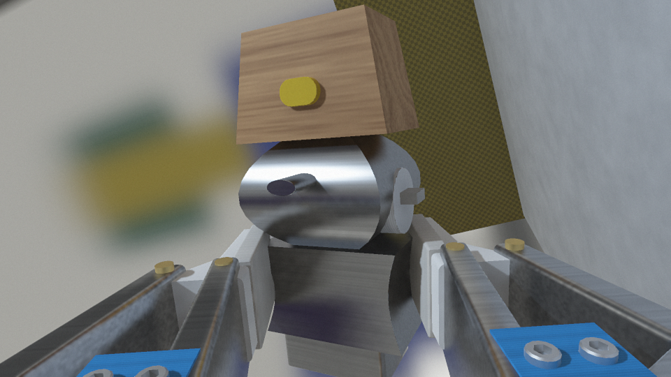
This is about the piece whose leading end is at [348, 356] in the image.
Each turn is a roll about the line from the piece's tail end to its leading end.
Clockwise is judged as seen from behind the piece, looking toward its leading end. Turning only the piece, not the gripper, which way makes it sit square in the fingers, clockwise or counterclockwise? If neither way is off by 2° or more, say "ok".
Counterclockwise
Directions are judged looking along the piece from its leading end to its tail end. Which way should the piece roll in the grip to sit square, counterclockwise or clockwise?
Clockwise
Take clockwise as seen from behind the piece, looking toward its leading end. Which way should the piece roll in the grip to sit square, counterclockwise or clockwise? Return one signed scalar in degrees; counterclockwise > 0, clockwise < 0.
28
